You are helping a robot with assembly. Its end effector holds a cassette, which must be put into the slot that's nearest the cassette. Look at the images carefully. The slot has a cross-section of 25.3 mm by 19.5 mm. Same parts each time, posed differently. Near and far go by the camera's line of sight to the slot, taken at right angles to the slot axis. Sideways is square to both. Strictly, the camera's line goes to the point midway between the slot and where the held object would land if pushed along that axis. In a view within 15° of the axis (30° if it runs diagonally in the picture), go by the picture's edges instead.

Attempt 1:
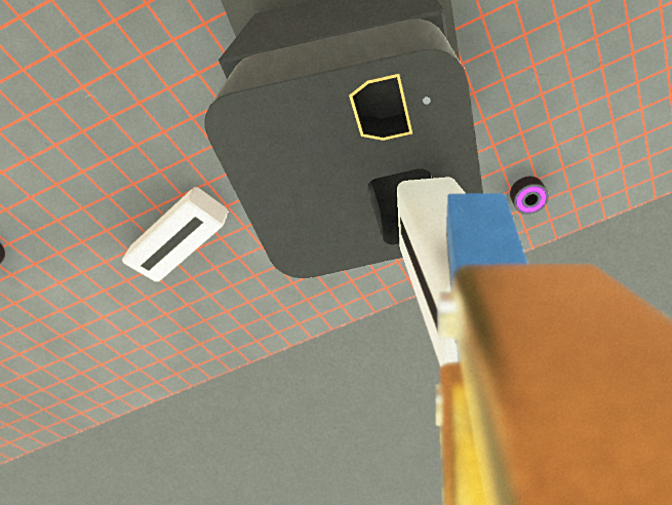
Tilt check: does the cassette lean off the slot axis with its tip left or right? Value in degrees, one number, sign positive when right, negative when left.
-6
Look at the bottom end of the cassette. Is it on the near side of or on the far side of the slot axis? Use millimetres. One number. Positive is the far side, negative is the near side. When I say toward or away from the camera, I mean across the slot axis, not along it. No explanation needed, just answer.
-0.4
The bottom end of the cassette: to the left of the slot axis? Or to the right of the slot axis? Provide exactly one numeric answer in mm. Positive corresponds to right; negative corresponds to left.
5.8
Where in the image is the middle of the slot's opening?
(406, 208)
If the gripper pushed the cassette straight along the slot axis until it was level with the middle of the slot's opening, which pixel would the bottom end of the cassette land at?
(424, 203)
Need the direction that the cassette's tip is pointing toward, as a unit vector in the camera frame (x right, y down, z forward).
[-0.21, -0.39, 0.90]
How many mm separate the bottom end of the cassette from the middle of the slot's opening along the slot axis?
6.1 mm

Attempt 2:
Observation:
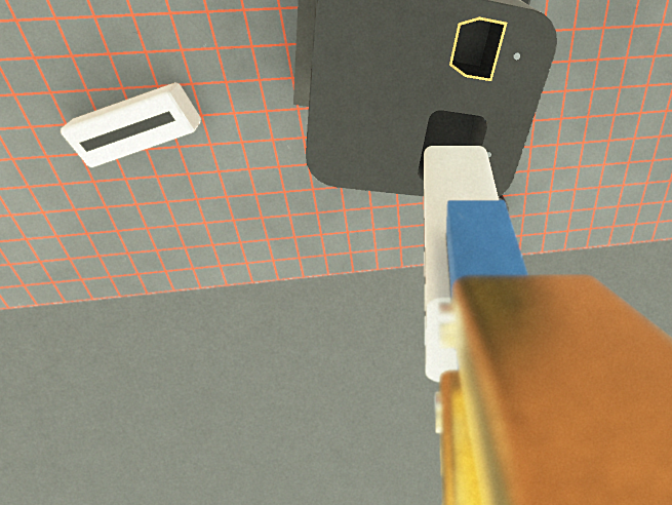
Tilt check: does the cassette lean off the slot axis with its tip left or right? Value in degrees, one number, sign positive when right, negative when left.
7
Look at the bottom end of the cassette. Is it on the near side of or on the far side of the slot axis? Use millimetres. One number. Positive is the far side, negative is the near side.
-2.2
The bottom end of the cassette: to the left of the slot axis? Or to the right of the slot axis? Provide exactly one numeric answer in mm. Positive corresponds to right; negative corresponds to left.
-2.9
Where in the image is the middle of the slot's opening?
(452, 149)
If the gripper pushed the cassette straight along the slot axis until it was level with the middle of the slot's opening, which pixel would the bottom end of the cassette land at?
(441, 147)
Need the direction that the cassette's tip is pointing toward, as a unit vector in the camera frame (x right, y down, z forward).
[-0.02, -0.59, 0.81]
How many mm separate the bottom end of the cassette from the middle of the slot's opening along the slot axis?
22.5 mm

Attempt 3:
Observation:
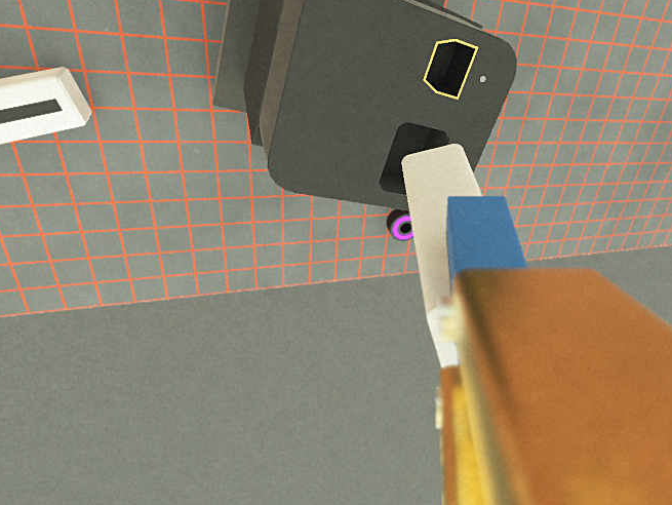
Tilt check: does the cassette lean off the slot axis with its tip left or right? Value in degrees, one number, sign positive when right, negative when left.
12
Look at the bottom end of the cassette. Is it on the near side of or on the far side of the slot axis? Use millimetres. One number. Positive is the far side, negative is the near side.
-5.8
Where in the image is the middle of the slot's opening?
(414, 161)
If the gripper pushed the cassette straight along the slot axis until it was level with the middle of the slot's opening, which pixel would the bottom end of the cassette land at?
(409, 146)
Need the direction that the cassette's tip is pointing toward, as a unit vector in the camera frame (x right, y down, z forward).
[-0.13, -0.58, 0.81]
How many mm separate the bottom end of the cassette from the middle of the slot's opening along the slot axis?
26.3 mm

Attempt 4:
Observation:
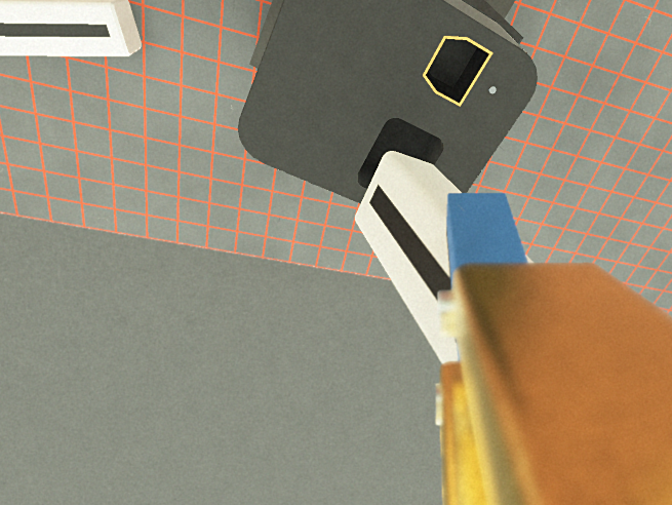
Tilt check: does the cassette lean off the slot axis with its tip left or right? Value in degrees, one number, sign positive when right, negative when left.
-20
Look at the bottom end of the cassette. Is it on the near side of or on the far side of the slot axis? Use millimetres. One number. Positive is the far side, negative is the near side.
1.6
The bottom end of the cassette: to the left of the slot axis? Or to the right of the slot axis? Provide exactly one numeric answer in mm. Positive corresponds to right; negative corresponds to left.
-2.3
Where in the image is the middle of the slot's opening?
(399, 162)
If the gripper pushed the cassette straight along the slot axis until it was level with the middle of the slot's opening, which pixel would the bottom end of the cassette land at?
(392, 168)
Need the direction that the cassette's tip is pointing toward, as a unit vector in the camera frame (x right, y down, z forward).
[-0.43, -0.52, 0.74]
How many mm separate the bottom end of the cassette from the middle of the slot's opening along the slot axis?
14.6 mm

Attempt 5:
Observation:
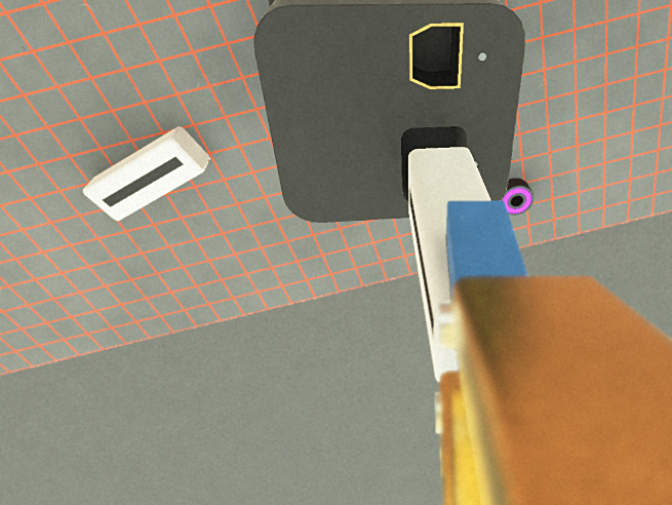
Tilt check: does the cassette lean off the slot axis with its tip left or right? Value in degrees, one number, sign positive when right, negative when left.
0
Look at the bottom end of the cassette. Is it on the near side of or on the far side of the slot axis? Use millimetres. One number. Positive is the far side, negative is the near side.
0.0
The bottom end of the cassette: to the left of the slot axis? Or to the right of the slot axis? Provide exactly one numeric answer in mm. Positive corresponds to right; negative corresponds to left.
0.0
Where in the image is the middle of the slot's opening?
(433, 165)
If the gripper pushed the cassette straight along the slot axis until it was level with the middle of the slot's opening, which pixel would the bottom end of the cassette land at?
(433, 165)
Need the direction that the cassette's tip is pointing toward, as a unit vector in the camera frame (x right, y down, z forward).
[-0.13, -0.58, 0.81]
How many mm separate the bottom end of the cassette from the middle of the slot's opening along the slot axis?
10.4 mm

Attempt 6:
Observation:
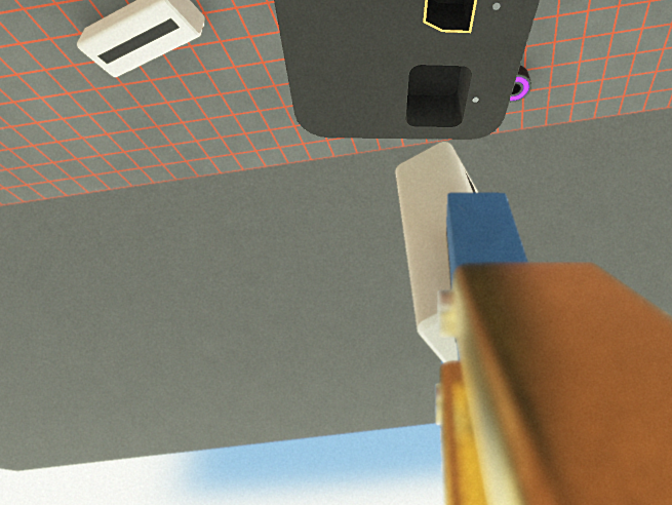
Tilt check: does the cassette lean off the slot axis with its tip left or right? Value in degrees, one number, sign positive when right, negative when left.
-5
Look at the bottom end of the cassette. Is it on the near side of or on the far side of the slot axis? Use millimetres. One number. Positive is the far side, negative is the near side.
1.4
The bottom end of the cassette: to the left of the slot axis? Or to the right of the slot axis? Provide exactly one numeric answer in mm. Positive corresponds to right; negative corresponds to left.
-2.9
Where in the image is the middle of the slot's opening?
(437, 98)
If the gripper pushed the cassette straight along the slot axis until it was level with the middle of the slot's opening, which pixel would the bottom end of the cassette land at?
(428, 102)
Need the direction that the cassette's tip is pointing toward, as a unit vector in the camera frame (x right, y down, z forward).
[-0.13, -0.58, 0.81]
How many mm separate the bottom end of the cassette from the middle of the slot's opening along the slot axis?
33.8 mm

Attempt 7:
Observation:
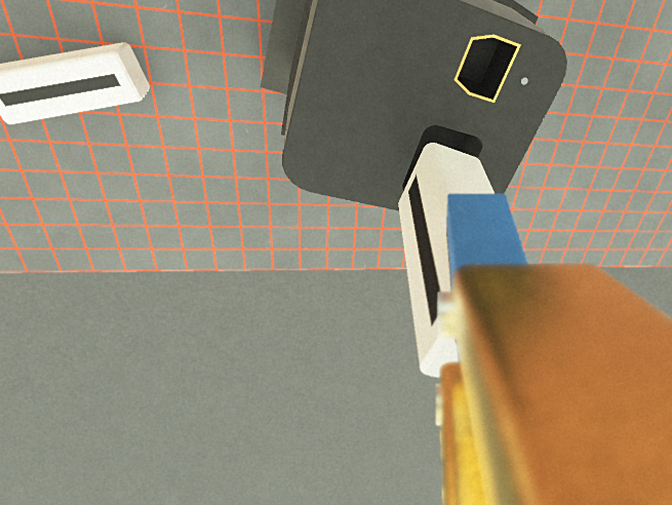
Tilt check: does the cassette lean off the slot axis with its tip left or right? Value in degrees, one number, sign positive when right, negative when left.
3
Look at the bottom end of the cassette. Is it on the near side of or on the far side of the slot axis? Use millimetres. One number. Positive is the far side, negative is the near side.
-2.3
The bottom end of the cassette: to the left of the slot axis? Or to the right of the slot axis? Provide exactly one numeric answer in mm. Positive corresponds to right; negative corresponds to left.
-2.6
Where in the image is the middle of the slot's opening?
(441, 167)
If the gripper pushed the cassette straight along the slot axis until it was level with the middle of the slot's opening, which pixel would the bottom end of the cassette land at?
(431, 164)
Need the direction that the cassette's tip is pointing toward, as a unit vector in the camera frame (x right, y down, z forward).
[-0.13, -0.58, 0.81]
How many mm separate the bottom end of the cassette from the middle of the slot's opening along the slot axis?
10.8 mm

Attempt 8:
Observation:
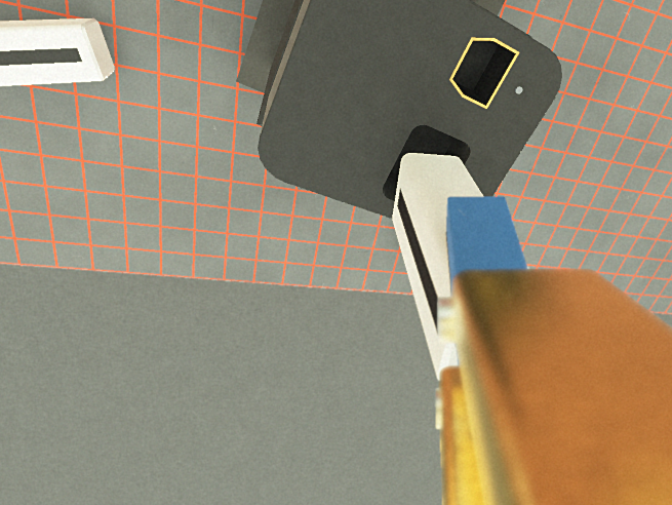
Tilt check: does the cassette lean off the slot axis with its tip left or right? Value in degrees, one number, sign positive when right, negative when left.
-1
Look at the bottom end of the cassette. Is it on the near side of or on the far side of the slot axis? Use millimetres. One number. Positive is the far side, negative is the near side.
2.2
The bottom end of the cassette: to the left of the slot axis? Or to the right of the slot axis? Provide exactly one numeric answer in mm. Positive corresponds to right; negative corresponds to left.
-2.3
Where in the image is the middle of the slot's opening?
(426, 171)
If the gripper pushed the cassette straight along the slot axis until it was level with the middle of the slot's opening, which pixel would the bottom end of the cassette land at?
(421, 180)
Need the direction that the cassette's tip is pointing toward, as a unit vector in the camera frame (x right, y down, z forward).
[-0.22, -0.54, 0.81]
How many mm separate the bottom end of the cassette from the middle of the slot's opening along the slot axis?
6.0 mm
